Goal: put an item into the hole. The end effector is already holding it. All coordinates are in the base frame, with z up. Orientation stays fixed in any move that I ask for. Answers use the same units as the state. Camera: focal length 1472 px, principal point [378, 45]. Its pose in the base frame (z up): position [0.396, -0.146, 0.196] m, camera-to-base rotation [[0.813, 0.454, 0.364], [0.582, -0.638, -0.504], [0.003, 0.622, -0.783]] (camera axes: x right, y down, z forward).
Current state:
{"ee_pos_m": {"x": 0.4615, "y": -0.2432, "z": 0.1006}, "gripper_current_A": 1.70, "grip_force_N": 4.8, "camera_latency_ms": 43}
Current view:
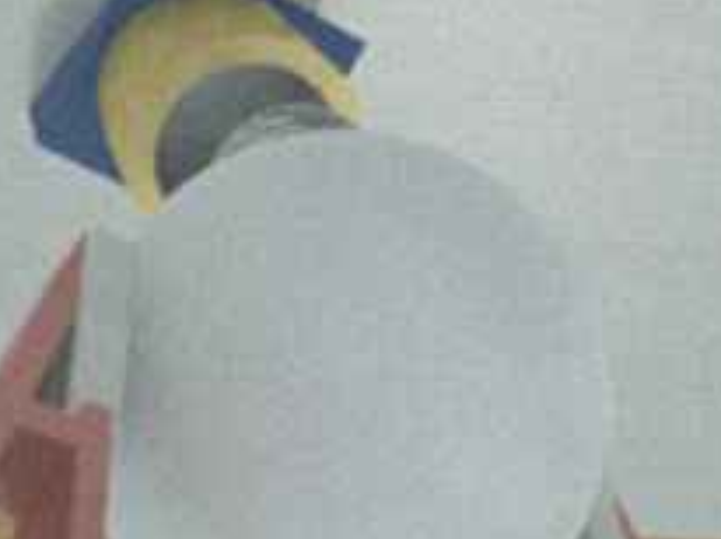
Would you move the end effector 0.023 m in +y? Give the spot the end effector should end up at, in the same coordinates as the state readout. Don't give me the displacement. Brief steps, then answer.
Now at {"x": 0.4615, "y": -0.2432, "z": 0.1006}
Move by {"x": 0.0000, "y": 0.0230, "z": 0.0000}
x: 0.4615 + 0.0000 = 0.4615
y: -0.2432 + 0.0230 = -0.2202
z: 0.1006 + 0.0000 = 0.1006
Answer: {"x": 0.4615, "y": -0.2202, "z": 0.1006}
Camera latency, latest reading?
43 ms
